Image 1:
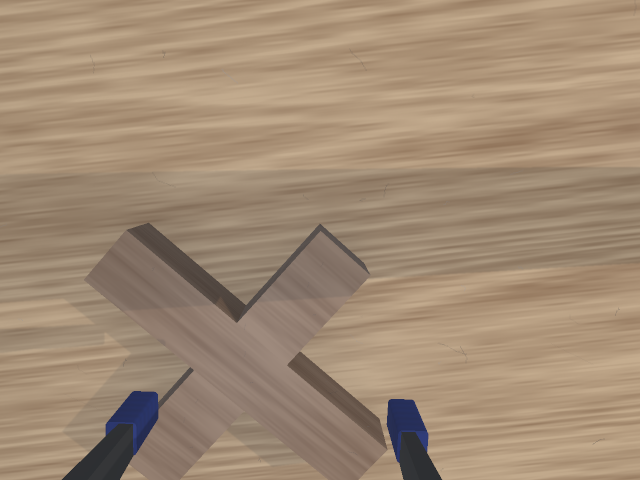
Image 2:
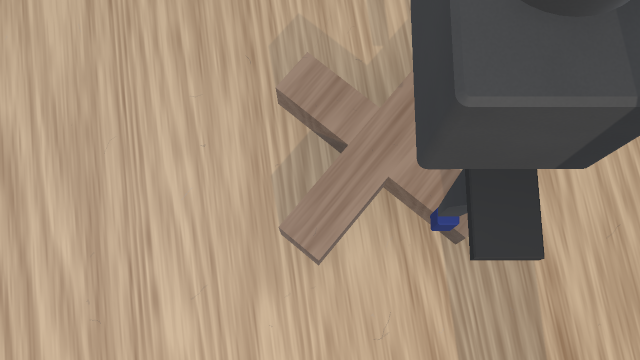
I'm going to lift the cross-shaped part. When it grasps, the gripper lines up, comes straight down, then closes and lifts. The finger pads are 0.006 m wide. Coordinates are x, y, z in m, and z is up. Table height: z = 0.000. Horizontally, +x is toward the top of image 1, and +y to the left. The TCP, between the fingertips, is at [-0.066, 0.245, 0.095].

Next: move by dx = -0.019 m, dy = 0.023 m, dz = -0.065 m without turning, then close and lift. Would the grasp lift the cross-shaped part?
No.
